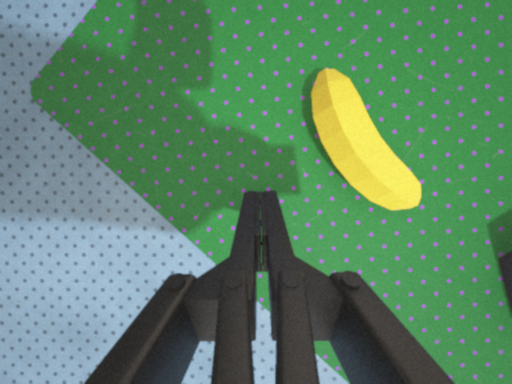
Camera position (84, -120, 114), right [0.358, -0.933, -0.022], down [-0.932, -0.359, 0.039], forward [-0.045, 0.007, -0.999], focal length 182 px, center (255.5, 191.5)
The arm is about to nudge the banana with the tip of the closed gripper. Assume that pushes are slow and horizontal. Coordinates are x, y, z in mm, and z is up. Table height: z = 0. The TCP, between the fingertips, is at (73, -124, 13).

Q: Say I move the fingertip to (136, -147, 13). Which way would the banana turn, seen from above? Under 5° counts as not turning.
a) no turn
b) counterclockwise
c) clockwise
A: c
